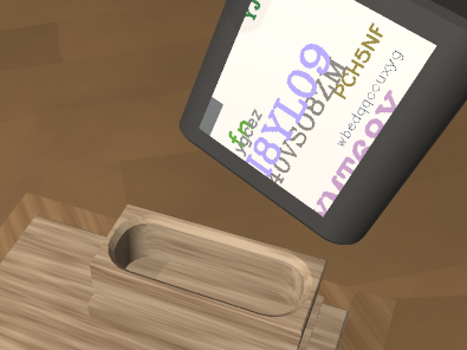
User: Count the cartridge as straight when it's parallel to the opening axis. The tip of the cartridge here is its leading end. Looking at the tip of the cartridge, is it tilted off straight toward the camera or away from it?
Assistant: Toward

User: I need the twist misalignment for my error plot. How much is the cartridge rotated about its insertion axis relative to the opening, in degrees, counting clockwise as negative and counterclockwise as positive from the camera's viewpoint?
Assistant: -19°

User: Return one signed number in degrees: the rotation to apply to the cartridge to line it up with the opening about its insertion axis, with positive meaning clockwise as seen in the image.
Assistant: -19

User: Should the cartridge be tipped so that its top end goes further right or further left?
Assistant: left

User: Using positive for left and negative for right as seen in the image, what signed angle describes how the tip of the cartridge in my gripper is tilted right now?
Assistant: 18°

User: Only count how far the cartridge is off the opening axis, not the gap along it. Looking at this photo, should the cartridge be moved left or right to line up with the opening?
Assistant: It should be moved left.

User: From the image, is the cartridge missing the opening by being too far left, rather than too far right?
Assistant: No
